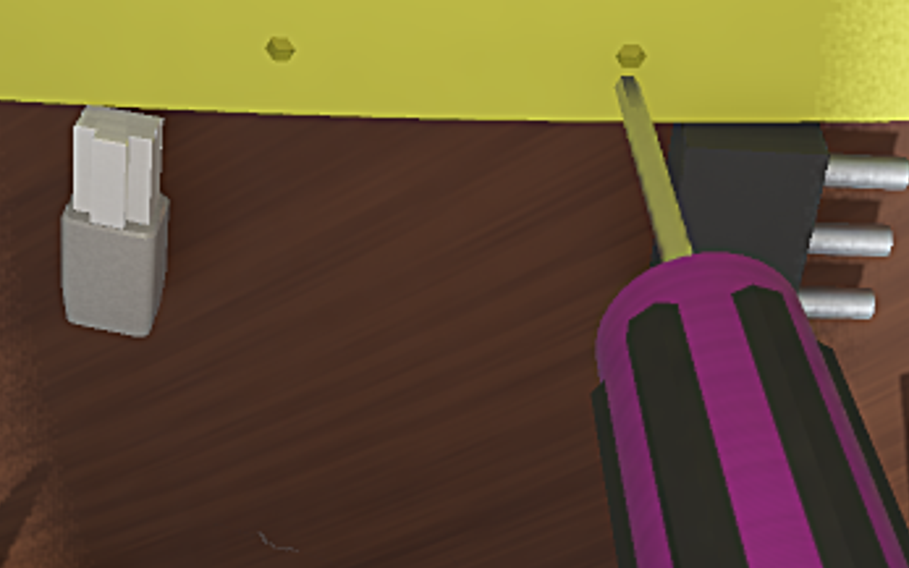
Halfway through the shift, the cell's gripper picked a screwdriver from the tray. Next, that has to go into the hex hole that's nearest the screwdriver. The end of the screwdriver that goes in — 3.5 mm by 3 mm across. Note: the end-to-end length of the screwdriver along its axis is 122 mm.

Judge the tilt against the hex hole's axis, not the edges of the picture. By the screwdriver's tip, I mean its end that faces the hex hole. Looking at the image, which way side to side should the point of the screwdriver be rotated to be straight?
Right
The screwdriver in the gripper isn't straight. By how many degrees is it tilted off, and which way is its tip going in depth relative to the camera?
4°, tip away from the camera
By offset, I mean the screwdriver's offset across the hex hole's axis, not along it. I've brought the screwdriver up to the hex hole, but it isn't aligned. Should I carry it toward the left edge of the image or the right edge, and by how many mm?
The right edge, 1.0 mm
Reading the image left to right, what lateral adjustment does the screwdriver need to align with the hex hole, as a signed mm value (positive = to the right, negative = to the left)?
+1.0 mm
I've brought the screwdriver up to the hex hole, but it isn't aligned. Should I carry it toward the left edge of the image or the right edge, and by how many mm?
The right edge, 1.0 mm
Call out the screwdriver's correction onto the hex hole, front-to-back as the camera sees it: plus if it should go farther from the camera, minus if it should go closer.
-3.3 mm
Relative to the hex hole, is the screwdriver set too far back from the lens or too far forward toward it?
Too far back from the lens, 3.3 mm.
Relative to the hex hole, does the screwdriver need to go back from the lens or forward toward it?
Forward toward the lens, 3.3 mm.
